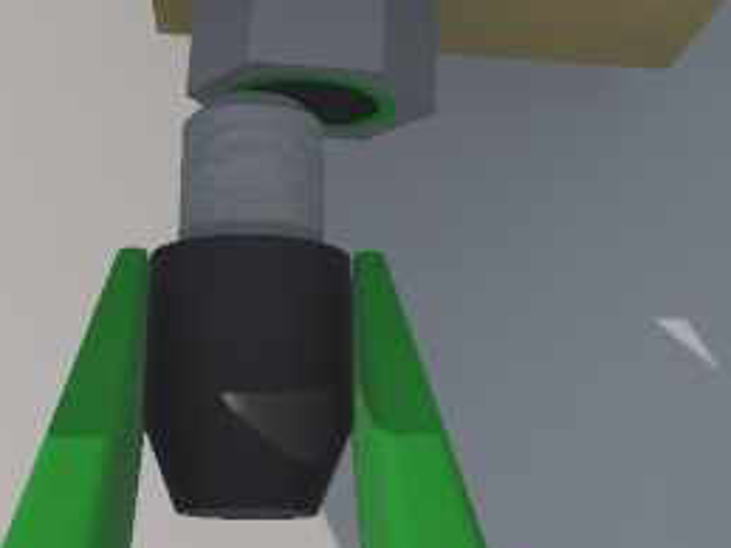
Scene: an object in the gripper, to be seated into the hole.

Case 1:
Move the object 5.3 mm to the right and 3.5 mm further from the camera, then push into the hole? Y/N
No. Tilt the object's back end 3° to the left, pivoting on its tip. Then make that move, and guide it straight in.
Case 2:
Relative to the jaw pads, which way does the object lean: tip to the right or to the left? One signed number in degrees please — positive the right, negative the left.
0
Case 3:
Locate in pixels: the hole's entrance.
(310,103)
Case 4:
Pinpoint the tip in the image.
(253,108)
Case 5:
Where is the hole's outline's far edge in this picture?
(307,125)
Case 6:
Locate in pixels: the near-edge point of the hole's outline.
(313,80)
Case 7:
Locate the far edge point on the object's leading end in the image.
(253,124)
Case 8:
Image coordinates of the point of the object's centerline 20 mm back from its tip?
(249,330)
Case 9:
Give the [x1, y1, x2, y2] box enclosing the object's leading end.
[205, 91, 302, 124]
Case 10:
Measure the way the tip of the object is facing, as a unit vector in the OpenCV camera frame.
[0.01, -0.89, 0.45]
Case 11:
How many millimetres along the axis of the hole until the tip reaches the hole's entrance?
2.1 mm
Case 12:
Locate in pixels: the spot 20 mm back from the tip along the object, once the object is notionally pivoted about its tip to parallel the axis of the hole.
(236,330)
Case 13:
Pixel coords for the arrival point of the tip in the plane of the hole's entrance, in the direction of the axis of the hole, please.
(255,87)
